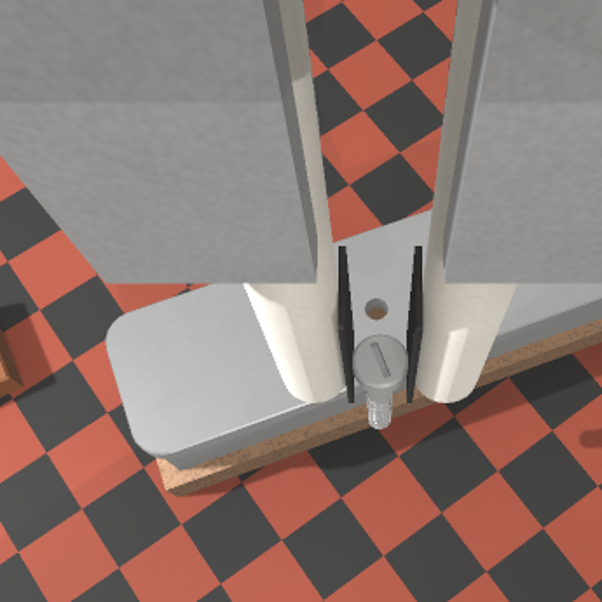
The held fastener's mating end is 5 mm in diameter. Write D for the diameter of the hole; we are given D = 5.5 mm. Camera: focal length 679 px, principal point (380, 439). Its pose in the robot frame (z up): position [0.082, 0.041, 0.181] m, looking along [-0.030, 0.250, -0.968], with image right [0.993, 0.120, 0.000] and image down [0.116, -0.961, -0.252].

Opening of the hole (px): (376, 309)
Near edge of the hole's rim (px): (376, 319)
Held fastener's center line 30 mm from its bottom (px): (380, 369)
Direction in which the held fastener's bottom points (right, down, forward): [-0.01, 0.25, 0.97]
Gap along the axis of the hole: 0.0082 m
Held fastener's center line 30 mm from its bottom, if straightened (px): (379, 369)
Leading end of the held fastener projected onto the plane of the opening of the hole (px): (379, 428)
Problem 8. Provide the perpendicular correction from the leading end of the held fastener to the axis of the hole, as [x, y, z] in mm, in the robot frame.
[-4.3, 29.2, 0.0]
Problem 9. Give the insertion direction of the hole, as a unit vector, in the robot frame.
[0.00, 0.00, -1.00]
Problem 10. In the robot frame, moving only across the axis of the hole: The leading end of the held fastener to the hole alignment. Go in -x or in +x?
-x
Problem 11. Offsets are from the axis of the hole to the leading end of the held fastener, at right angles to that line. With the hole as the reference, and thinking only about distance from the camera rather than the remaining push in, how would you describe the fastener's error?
Closer to the camera than the target
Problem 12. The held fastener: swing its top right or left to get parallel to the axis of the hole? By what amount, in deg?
0°
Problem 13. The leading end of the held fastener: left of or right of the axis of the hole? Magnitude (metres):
Right, 0.0005 m
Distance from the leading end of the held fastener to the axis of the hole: 0.0295 m
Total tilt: 0°
